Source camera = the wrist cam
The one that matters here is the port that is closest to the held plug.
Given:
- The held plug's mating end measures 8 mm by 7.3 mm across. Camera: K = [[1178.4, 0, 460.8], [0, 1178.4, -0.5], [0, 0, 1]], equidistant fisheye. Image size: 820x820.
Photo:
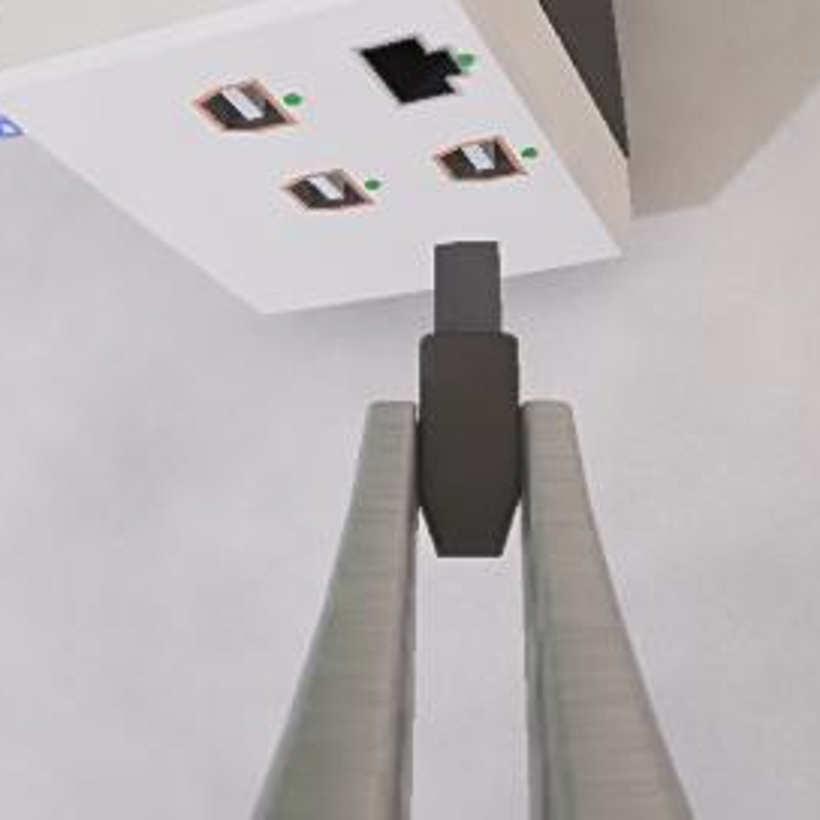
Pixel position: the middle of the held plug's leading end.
[465, 254]
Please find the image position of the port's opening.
[477, 162]
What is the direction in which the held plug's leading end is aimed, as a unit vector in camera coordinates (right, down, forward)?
[-0.01, -0.79, 0.61]
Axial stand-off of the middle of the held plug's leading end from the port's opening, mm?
15 mm
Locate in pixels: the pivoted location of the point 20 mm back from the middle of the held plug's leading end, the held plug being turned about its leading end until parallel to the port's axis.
[468, 419]
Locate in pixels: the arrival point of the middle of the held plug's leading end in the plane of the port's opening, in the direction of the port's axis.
[463, 140]
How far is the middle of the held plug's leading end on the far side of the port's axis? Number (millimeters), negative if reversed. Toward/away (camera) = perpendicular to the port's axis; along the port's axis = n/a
-5
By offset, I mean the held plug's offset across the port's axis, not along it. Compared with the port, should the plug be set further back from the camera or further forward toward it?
Further back
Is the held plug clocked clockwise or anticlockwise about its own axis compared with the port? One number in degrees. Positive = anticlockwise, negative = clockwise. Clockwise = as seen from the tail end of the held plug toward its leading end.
-22.9
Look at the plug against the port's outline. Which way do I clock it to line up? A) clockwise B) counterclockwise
B
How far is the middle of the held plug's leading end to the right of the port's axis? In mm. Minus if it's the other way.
-2
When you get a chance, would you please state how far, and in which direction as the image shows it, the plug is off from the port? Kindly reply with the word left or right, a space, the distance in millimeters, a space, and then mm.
left 2 mm
